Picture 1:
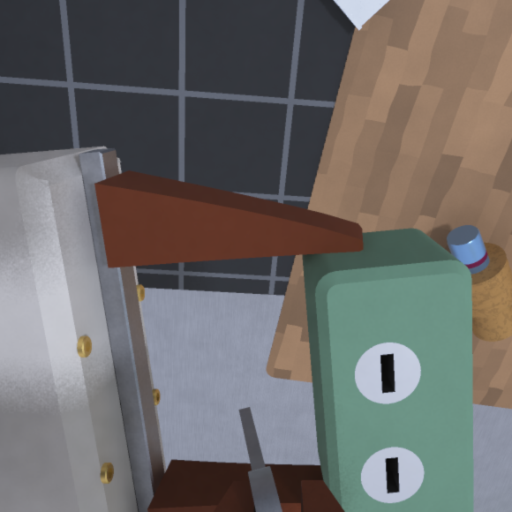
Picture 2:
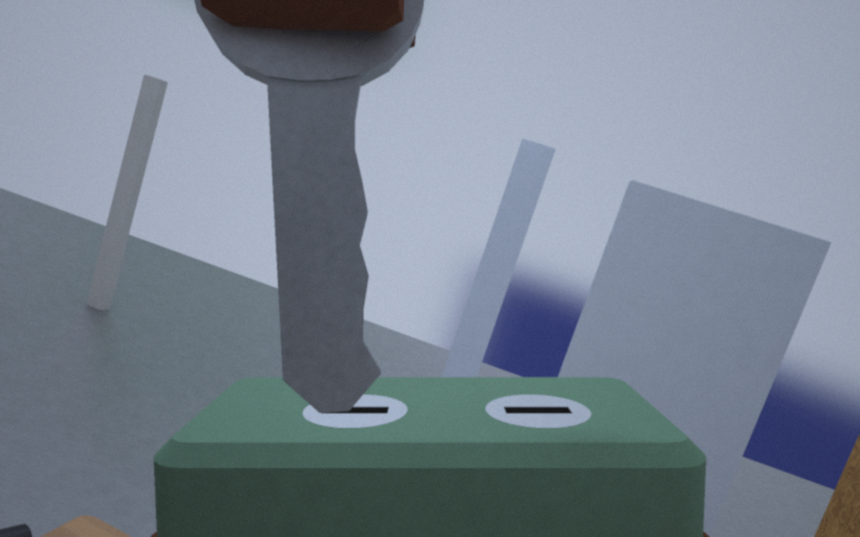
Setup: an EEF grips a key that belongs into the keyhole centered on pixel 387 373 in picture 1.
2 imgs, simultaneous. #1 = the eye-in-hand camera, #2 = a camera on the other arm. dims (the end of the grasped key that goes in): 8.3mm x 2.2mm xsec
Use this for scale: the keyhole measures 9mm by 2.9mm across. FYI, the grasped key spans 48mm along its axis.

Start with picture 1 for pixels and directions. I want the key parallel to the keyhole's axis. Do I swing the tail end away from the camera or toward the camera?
away
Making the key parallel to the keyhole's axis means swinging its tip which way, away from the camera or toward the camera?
toward
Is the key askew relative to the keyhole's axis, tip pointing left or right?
left
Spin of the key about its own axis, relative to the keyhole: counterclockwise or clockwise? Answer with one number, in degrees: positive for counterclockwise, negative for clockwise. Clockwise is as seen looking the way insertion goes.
6
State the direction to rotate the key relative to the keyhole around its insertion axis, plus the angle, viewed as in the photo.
clockwise, 6°
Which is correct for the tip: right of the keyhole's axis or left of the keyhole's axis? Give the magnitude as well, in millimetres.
30.5 mm left
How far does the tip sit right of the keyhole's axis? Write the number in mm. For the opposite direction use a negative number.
-30.5
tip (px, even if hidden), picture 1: (247, 420)
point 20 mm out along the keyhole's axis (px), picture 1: (412, 422)
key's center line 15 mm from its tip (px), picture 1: (256, 459)
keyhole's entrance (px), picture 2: (355, 410)
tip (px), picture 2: (335, 409)
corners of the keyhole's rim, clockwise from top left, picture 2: (324, 406), (388, 406), (387, 413), (321, 413)
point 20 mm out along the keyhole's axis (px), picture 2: (353, 265)
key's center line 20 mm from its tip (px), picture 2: (322, 180)
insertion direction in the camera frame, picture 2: [0.00, 1.00, 0.09]
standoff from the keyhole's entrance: 10.1 mm
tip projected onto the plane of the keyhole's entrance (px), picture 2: (336, 520)
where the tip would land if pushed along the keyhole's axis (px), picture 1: (247, 396)
